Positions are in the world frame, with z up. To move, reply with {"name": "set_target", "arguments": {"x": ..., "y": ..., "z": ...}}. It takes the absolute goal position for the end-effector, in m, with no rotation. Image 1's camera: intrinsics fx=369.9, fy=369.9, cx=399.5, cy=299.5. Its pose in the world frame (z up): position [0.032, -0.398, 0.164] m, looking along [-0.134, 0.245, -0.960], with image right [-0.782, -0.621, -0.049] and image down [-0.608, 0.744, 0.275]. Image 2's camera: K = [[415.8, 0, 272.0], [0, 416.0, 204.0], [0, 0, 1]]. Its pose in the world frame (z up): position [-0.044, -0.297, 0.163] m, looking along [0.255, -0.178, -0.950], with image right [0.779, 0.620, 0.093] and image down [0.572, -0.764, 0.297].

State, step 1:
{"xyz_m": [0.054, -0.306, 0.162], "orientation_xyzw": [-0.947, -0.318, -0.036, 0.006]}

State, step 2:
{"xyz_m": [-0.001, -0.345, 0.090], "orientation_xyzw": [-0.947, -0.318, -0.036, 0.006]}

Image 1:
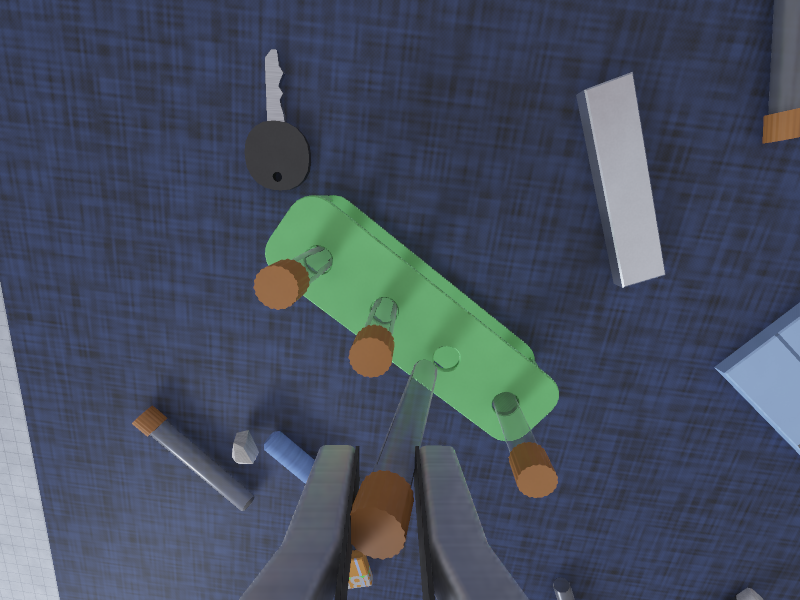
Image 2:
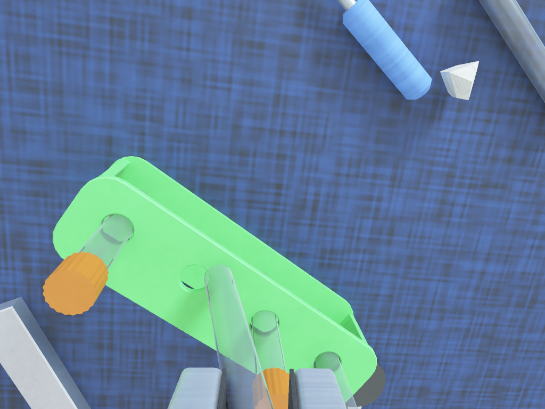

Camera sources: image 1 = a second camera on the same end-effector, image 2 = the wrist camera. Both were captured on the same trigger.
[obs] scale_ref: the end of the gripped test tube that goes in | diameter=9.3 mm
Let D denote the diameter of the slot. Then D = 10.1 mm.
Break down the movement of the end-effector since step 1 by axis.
[-0.055, -0.039, -0.072]
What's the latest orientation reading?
[-0.947, -0.318, -0.036, 0.006]
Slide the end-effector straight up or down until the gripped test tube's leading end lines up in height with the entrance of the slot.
{"name": "set_target", "arguments": {"x": -0.001, "y": -0.345, "z": 0.086}}
